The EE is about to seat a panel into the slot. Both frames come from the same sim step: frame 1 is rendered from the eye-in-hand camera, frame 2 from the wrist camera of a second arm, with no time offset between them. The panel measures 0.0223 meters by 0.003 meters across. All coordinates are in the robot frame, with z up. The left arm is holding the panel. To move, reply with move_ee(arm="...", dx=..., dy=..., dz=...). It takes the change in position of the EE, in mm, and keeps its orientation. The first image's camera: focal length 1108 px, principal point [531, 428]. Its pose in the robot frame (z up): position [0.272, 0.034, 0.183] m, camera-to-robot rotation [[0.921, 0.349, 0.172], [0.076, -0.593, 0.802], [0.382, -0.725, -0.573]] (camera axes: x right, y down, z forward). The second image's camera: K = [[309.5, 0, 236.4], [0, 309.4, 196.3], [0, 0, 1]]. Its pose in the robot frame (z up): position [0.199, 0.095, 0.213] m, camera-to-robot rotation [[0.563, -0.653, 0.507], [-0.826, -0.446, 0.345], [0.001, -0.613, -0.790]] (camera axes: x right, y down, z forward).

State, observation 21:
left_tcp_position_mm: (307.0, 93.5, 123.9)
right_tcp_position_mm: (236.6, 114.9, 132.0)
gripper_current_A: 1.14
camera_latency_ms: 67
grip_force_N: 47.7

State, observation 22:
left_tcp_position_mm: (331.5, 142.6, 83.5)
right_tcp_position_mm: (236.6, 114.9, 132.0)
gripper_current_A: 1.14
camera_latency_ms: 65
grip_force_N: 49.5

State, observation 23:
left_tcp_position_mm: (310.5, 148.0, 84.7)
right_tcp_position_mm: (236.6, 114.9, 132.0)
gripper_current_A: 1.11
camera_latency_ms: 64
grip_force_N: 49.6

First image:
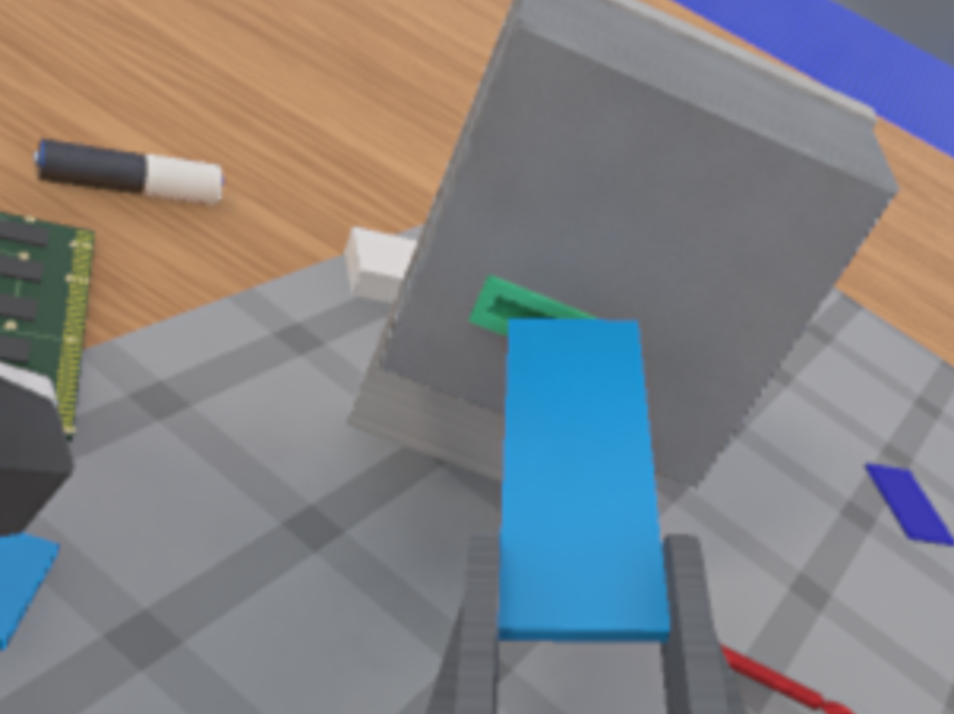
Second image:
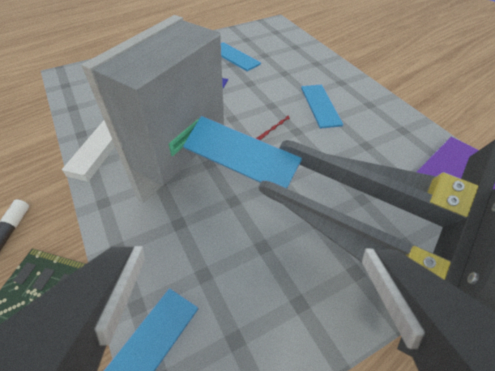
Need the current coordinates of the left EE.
(310.5, 148.0, 84.7)
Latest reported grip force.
49.6 N
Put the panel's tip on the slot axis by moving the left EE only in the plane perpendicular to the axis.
move_ee(arm="left", dx=-2.1, dy=0.0, dz=-4.3)
